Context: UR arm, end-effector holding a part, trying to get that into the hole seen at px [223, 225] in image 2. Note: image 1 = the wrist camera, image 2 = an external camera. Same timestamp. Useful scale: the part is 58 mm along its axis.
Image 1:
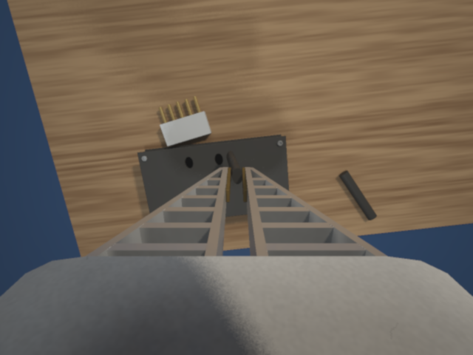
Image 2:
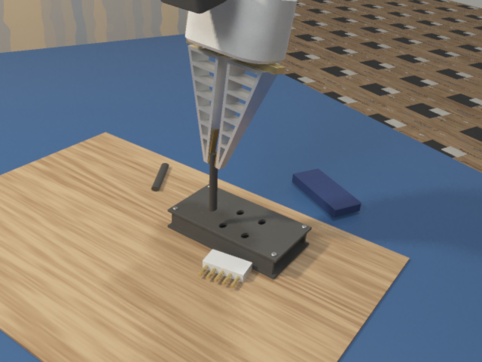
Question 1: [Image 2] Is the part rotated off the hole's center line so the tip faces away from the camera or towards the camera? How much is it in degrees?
towards, 4.3 deg
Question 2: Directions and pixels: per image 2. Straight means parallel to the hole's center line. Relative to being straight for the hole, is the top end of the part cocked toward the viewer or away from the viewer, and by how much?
Away from the viewer, 4.3°
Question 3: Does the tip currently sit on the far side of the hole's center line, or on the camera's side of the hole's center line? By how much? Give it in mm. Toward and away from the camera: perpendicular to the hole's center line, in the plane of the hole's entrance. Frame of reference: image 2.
far side, 3.1 mm
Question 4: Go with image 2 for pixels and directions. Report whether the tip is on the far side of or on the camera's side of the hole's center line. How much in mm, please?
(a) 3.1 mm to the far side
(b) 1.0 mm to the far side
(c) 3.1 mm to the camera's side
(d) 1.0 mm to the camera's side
a
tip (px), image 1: x=230, y=156
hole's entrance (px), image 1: x=218, y=159
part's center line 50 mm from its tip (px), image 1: x=236, y=172
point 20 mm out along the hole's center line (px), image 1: x=217, y=163
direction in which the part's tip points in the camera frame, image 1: [-0.09, -0.27, 0.96]
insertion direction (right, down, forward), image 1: [-0.03, -0.23, 0.97]
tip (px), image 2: x=212, y=209
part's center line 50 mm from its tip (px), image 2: x=213, y=161
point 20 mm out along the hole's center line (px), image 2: x=224, y=207
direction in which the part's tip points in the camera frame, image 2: [-0.04, 0.91, 0.42]
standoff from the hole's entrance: 15.4 mm
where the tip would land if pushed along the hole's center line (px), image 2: x=212, y=222
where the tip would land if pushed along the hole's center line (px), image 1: x=230, y=154
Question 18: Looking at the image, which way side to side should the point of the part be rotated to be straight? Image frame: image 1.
Right
